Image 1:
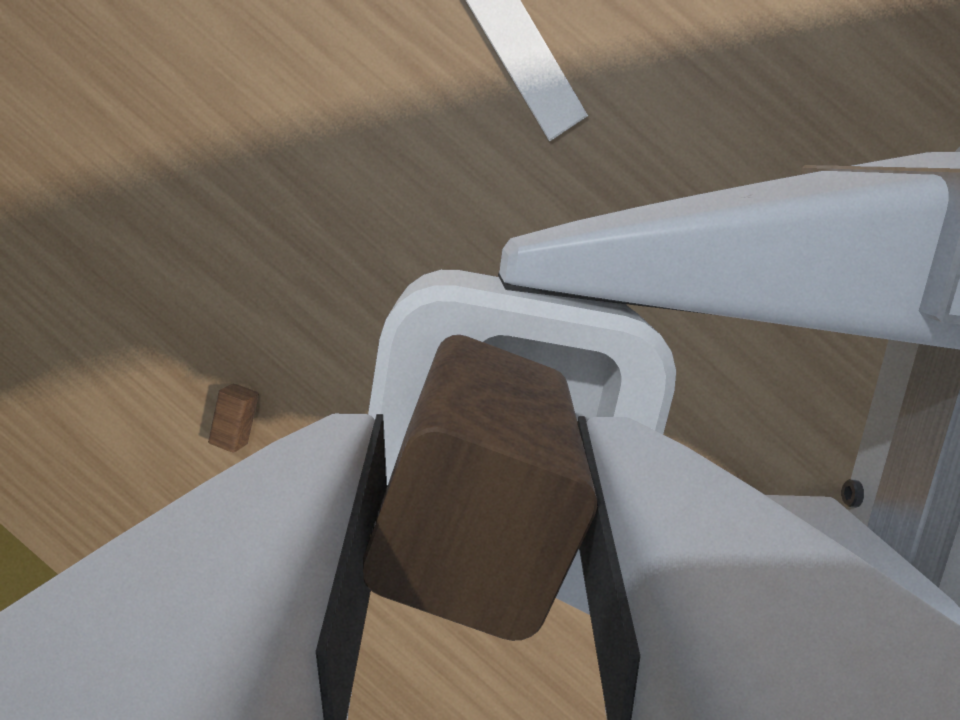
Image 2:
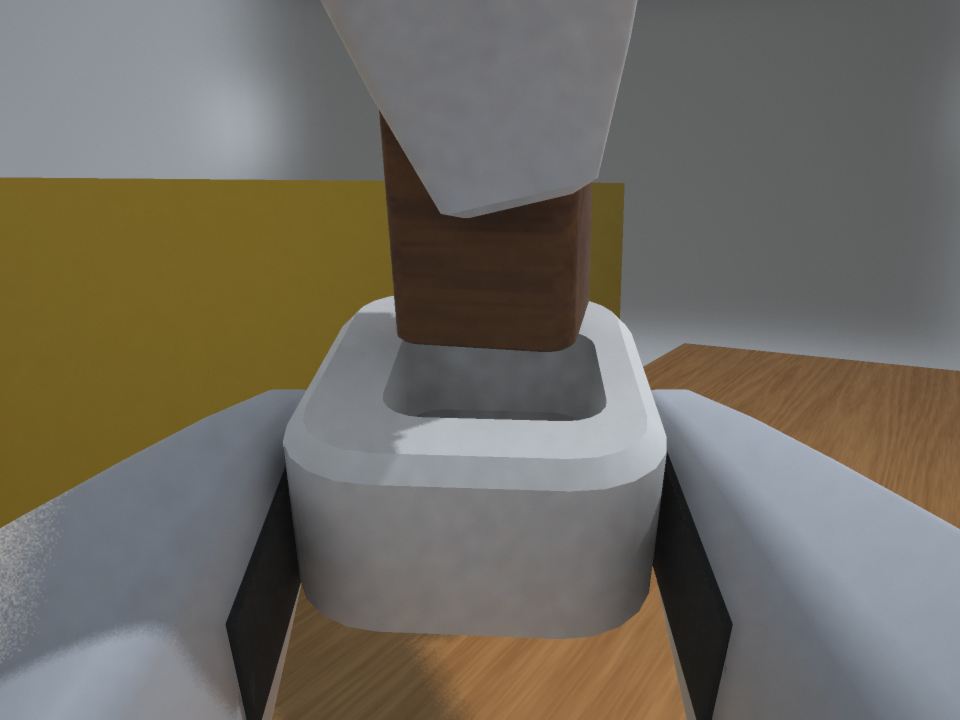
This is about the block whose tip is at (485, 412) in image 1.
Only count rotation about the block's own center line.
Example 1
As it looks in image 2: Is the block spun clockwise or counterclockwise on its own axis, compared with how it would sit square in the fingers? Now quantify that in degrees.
Clockwise, 20°
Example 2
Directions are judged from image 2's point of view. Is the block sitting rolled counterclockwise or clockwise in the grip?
Clockwise
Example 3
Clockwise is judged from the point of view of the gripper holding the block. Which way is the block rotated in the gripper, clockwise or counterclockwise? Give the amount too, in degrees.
Clockwise, 20°
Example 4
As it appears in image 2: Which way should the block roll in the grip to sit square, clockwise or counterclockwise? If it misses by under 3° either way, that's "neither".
Counterclockwise
